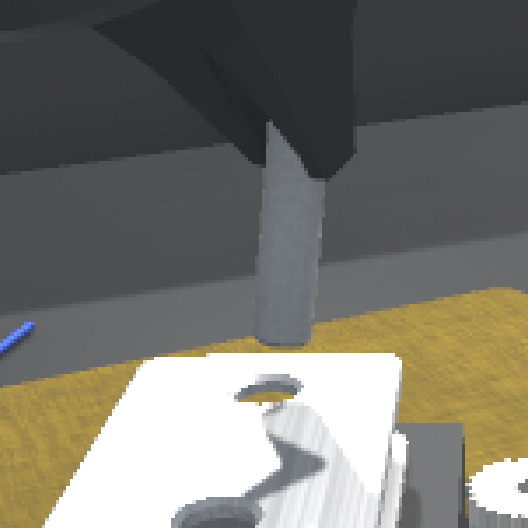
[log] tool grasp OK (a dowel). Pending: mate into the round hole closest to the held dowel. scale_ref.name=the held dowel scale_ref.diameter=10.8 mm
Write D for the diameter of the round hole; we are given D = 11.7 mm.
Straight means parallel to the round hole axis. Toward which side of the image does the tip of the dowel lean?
Left
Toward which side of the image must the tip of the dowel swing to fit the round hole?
Right
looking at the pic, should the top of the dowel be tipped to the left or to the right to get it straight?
left
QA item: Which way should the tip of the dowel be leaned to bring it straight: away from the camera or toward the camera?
The tip should be leaned 7° away from the camera.
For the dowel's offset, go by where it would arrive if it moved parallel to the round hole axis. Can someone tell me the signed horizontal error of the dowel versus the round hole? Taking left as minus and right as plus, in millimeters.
+3.5 mm
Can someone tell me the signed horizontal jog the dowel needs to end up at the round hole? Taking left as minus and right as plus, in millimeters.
-3.5 mm
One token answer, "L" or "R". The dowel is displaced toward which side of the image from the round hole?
R
